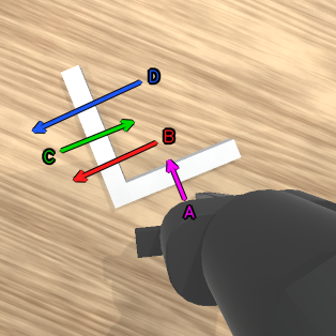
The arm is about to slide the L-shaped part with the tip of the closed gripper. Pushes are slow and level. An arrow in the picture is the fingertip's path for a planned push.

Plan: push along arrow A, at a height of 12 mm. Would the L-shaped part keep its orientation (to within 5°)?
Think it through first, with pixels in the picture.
The push goes from [184, 198] to [169, 161].
In the picture, it goes mostly up.
The center of mass is at [135, 150].
The push's line passes right of the center of mass.
Pushing up, right of the center of mass, turns it counterclockwise.
Answer: No
